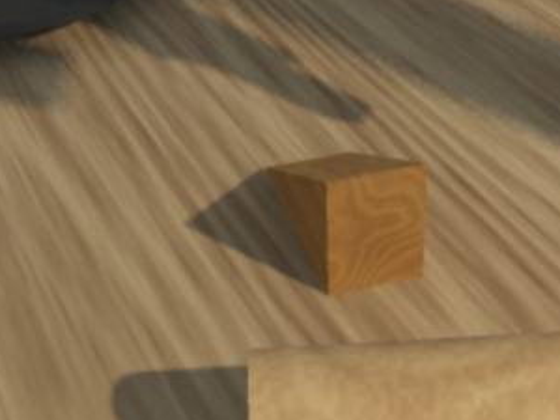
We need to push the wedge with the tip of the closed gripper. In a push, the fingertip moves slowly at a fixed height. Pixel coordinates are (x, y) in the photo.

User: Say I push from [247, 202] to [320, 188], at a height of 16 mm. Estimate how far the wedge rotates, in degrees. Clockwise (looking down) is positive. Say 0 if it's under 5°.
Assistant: 28
